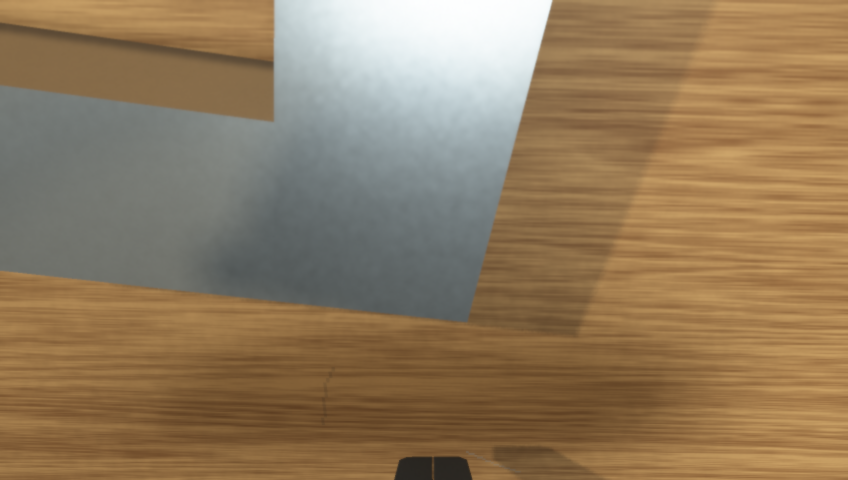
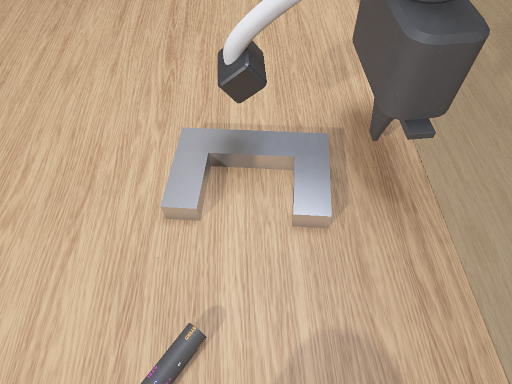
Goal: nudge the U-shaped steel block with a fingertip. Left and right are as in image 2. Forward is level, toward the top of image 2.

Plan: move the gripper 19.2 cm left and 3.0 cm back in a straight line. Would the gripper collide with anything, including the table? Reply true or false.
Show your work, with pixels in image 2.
Path of the gripper's tip: (373, 136) to (161, 165)
Height above the table: 1.6 cm to 1.6 cm
After 4.0 cm, a finger hits the U-shaped steel block at (327, 134).
Answer: true
